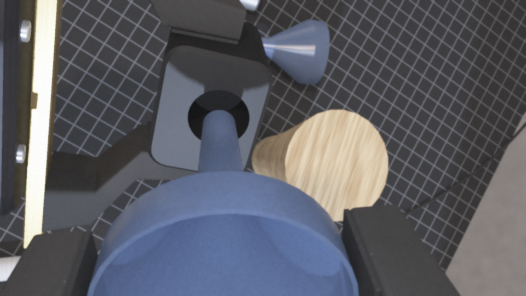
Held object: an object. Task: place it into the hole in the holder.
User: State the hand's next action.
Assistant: It's lined up and straight, so push it straight in.
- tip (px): [219, 124]
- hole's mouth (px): [218, 118]
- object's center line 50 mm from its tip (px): [223, 240]
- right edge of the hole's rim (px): [249, 117]
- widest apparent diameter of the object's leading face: 32 px
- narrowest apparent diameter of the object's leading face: 29 px
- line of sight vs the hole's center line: 26°
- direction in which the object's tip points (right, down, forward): [-0.09, -0.50, 0.86]
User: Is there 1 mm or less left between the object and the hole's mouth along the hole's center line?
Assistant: yes
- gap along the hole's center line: 0.0002 m
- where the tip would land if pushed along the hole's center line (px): [219, 124]
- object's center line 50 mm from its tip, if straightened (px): [222, 239]
